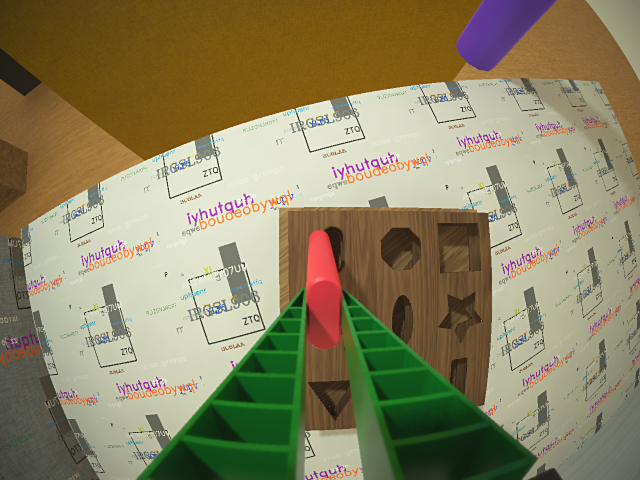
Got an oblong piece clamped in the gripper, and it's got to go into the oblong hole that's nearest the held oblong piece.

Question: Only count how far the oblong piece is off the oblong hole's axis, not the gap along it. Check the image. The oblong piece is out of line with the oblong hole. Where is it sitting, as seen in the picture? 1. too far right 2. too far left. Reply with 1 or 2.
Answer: 2

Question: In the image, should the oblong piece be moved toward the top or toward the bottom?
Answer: Top

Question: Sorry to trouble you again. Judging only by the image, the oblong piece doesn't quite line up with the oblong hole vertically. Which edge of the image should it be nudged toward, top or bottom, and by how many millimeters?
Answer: Top, 3 mm

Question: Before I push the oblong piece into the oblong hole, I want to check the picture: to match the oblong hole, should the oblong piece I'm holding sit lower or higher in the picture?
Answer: higher

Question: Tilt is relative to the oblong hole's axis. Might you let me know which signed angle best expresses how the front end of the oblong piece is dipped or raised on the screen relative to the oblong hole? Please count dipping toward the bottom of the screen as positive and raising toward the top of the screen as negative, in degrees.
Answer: -19°

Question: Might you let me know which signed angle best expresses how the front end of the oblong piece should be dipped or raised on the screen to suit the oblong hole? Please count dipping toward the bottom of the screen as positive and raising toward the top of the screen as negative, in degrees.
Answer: +19°
